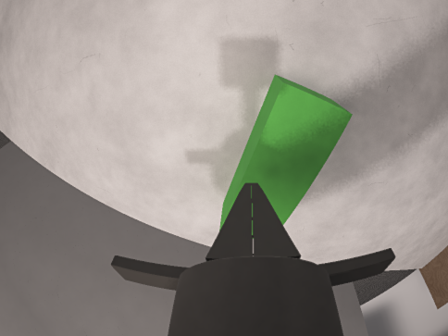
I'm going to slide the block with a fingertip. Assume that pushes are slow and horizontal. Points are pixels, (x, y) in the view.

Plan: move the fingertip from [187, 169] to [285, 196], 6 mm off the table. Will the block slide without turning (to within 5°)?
No.
